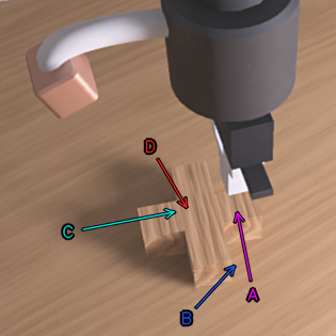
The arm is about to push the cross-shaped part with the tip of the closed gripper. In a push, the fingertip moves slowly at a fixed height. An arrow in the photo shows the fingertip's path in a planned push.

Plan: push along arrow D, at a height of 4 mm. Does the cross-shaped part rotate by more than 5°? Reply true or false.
false

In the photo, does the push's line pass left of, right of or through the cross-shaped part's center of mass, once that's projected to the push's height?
Through it

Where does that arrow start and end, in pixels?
From [157, 159] to [186, 207]
